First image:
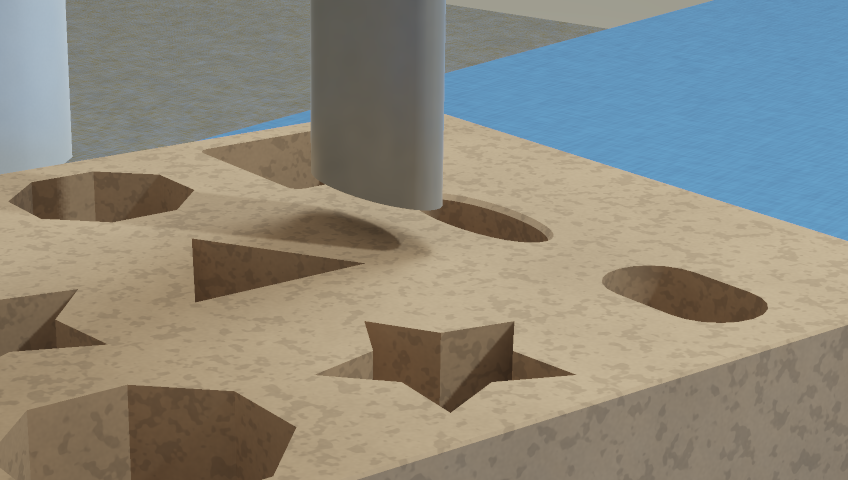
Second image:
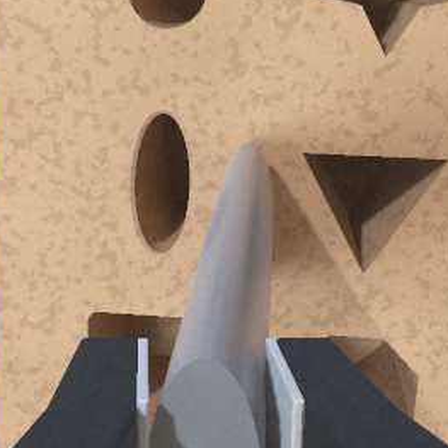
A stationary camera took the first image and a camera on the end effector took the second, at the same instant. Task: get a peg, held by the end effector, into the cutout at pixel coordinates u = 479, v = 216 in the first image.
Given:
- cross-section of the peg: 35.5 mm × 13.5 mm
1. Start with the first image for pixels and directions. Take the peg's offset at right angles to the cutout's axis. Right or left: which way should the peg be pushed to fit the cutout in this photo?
It should be pushed to the right.
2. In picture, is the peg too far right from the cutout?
No
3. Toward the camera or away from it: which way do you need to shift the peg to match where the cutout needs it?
Away
